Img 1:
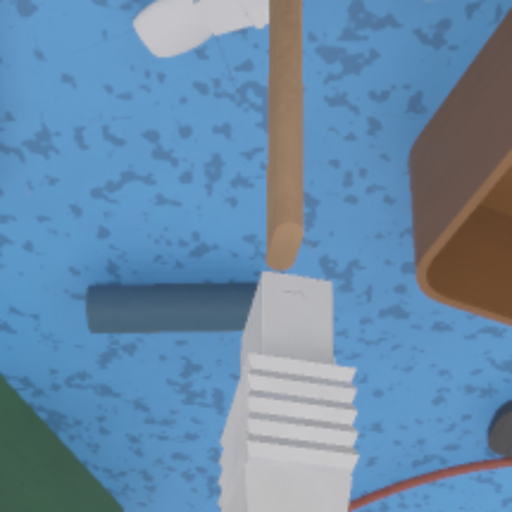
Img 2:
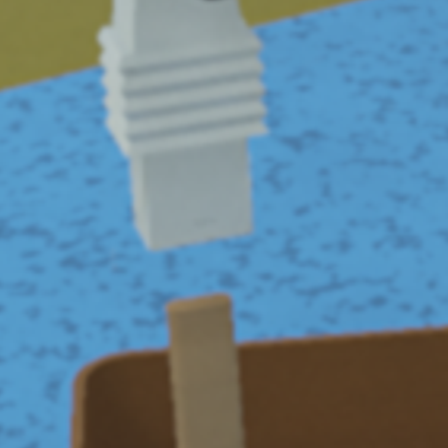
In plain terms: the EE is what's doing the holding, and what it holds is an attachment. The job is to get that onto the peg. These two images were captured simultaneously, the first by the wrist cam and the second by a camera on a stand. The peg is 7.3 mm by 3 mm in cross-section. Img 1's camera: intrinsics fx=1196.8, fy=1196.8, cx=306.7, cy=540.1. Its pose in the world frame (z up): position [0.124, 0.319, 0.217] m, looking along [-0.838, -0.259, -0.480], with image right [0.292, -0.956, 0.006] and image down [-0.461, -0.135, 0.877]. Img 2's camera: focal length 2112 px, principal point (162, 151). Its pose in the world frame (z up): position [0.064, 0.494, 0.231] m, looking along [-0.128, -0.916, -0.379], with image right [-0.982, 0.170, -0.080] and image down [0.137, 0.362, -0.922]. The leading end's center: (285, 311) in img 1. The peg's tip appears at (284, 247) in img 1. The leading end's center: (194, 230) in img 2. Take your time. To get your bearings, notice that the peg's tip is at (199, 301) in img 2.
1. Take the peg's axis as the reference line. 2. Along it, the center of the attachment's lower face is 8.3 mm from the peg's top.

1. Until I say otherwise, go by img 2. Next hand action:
It's lined up and straight, so push it straight on.
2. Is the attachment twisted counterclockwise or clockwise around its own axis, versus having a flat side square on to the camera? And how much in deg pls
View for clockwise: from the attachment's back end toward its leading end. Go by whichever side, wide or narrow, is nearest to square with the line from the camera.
12° counterclockwise
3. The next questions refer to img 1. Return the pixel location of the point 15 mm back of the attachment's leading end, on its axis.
(284, 435)
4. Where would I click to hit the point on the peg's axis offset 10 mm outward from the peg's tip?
(284, 323)
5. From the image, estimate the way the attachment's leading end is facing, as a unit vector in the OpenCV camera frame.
[0.00, -0.88, 0.48]
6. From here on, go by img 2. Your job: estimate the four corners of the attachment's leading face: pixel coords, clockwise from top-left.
(134, 226), (237, 209), (255, 235), (149, 253)
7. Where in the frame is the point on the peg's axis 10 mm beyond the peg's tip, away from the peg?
(192, 216)
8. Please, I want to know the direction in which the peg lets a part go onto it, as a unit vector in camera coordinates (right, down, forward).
[0.08, 0.92, 0.38]
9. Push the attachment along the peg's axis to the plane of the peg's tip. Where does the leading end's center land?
(200, 301)
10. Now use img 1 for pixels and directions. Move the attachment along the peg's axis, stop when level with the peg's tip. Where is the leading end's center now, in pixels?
(285, 248)
